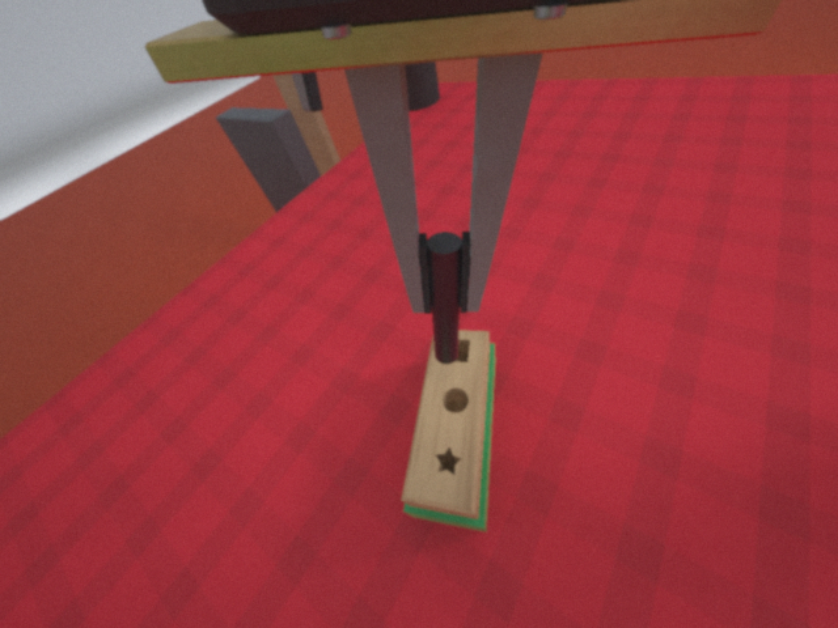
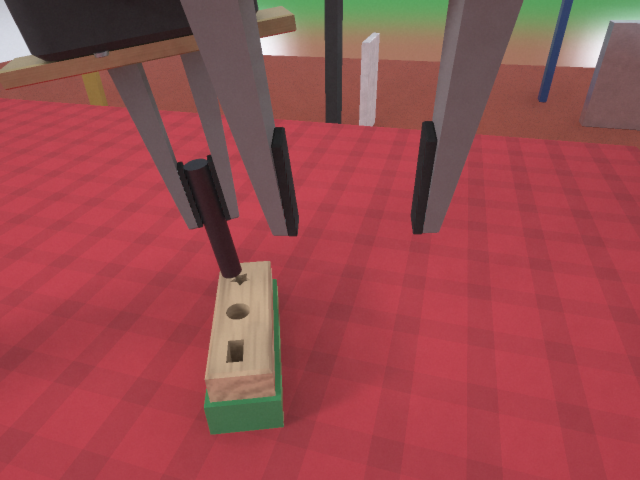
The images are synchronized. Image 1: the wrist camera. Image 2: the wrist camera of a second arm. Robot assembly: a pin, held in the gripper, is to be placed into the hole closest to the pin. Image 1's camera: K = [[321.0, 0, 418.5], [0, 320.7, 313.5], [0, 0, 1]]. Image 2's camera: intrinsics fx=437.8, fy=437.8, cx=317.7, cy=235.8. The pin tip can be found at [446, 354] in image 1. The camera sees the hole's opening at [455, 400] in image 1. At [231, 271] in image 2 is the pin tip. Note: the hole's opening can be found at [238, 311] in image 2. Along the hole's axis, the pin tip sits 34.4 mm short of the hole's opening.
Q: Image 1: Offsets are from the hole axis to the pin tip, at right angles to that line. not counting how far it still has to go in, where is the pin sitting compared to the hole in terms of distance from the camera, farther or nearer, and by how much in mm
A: farther, 7 mm

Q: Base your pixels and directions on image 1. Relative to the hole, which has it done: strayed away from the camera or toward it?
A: away

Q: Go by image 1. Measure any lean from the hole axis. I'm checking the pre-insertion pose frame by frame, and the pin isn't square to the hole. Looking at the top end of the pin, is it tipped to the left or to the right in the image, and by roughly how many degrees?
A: To the right, about 8°
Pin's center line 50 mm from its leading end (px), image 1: [444, 272]
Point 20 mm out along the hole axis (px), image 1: [450, 383]
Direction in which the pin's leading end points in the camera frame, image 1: [0.08, 0.64, 0.76]
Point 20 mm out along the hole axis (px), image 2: [233, 284]
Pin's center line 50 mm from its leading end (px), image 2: [203, 189]
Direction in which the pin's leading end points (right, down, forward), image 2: [0.13, 0.79, 0.60]
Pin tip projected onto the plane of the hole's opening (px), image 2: [239, 320]
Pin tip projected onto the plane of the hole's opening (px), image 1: [455, 386]

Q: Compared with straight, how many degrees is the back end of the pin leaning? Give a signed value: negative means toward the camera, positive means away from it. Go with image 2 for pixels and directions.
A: -2°

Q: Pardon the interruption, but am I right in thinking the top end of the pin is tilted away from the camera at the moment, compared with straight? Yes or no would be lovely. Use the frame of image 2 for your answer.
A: No
